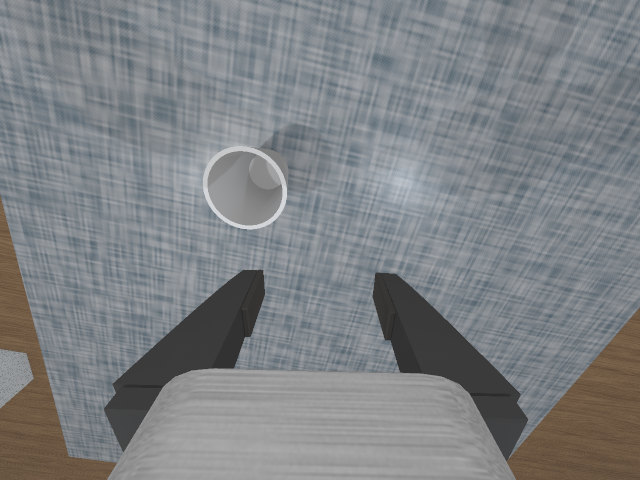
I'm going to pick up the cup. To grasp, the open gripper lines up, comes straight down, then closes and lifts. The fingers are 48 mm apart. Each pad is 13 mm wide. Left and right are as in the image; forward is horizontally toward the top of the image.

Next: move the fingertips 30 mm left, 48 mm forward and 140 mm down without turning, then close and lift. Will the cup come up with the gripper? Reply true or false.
false

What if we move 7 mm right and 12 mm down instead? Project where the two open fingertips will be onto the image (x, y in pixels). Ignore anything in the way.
(284, 268) and (384, 271)

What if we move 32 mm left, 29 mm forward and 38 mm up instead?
(106, 265) and (285, 270)
